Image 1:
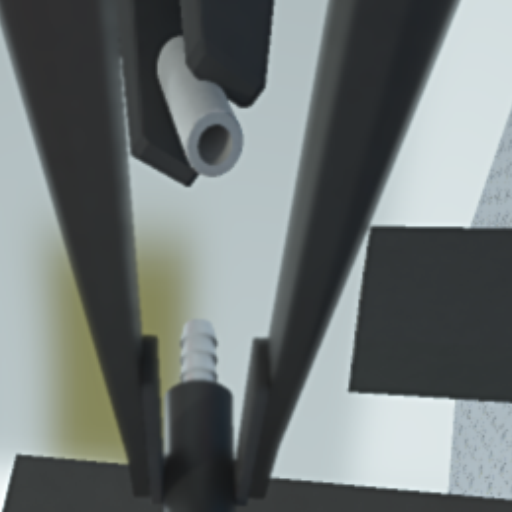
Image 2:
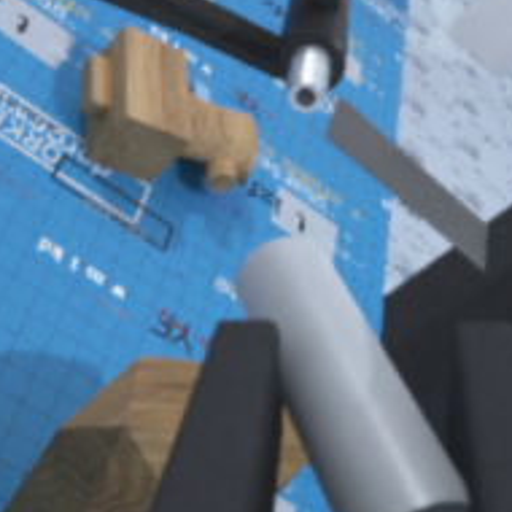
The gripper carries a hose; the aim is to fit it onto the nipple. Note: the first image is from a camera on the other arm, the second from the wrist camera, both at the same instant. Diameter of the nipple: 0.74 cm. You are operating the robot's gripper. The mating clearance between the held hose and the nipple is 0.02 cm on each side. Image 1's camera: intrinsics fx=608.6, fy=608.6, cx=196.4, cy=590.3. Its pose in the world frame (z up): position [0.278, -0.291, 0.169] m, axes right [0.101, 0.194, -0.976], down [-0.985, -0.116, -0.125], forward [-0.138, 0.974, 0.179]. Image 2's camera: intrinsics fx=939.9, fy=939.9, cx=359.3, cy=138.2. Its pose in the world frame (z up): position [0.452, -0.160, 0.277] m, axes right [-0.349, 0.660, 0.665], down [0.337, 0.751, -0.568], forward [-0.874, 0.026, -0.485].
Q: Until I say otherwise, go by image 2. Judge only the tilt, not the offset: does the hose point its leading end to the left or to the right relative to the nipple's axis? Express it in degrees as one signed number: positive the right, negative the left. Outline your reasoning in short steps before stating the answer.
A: Leading end at [281, 276]
30 mm back along its center line: [369, 445]
If it were straight, that would be at [256, 452]
The difference has a component of 111.8 px to the right
At about 9.75 px/mm, that's 111.8 / 9.75 = 11.5 mm
Its tail end leans asin(11.5 / 30) = 23° that way, so its leading end points to the left
Answer: -23
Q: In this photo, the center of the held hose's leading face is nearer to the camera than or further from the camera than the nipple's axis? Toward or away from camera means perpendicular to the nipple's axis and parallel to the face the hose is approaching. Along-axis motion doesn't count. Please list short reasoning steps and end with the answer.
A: Image 2: leading end at [281, 276], nipple at [305, 97]
Image 1: leading end at [214, 145], nipple at [198, 328]
Let g be the gap along the axis, d the offset away from image 2's camera, and s the offset to the right in image 2
s ≈ 0.4 mm
In image 2 it looks 23.3 mm out along the axis: 0.43 g + 0.9 d = 23.3
In image 1 it looks 36.3 mm out along the axis: 0.82 g - 0.24 d - 0.52 s = 36.3
Solving: g = 45.7 mm, d = 4.1 mm
Answer: further
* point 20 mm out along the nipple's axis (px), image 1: [198, 241]
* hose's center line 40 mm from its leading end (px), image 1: [184, 73]
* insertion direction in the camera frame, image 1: [0.00, 0.98, -0.21]
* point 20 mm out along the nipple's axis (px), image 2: [297, 153]
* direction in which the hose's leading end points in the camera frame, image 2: [-0.37, -0.47, 0.80]
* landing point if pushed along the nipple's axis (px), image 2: [304, 118]
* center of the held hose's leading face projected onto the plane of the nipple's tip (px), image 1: [216, 334]
